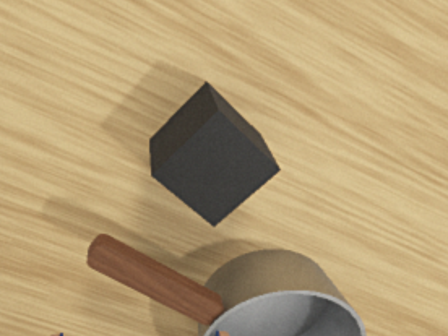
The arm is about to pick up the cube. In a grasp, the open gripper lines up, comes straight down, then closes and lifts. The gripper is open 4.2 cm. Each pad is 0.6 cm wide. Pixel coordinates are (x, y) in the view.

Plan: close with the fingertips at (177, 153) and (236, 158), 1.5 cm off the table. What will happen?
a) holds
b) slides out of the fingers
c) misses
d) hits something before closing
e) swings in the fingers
d
